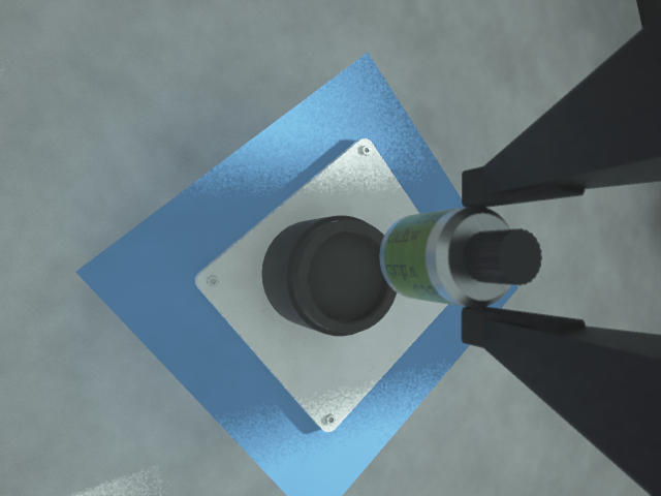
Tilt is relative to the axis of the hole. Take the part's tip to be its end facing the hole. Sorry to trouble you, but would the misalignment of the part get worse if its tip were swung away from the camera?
Yes

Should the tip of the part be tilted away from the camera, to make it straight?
No

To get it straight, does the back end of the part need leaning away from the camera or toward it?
Away from the camera

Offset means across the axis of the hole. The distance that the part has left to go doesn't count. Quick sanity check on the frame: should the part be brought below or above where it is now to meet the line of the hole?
Below
